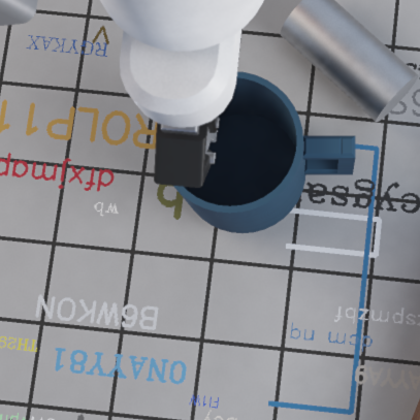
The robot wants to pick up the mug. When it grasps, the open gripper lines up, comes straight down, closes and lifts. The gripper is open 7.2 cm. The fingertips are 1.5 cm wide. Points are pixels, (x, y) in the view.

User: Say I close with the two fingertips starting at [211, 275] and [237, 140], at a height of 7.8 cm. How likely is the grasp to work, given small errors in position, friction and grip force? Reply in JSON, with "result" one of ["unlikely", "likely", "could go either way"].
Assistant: {"result": "likely"}
